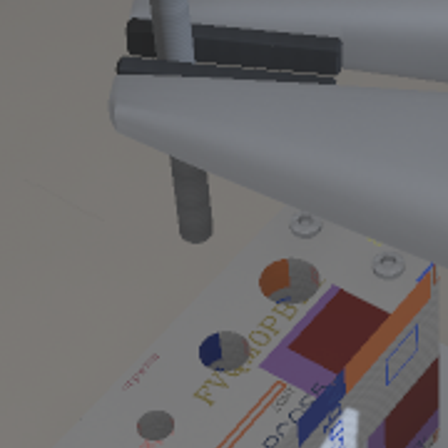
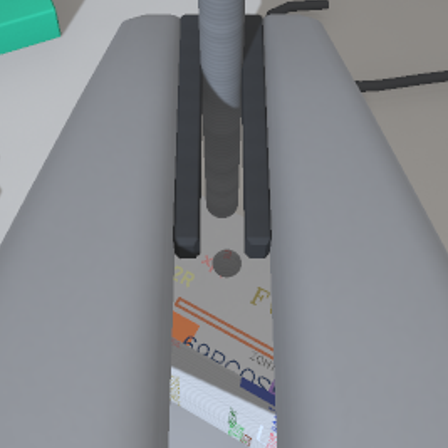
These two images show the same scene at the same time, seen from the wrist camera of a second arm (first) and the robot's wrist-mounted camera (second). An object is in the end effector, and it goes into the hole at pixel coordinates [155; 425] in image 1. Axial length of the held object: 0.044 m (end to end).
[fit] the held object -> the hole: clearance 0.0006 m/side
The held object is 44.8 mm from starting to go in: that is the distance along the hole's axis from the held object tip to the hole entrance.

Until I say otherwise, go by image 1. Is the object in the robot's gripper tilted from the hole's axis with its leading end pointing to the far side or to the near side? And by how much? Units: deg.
2 degrees to the far side

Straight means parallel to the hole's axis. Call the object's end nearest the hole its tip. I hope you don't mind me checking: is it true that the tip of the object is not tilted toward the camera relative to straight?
Yes

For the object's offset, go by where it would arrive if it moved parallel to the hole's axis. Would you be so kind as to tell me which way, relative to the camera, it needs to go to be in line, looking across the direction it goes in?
Away from the camera

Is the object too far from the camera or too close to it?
Too close to the camera, by 5.2 mm.

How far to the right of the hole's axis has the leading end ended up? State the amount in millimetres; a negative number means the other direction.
9.6

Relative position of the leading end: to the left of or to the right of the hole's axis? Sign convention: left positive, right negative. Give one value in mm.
-9.6
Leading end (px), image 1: (196, 230)
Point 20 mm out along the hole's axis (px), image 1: (139, 337)
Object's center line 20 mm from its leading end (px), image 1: (183, 120)
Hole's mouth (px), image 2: (227, 263)
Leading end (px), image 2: (222, 203)
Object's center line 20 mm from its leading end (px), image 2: (221, 123)
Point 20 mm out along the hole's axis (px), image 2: (231, 214)
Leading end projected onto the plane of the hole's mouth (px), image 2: (214, 320)
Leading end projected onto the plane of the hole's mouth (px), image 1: (226, 442)

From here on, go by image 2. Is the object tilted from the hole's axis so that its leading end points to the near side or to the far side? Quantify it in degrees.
1 degree to the far side
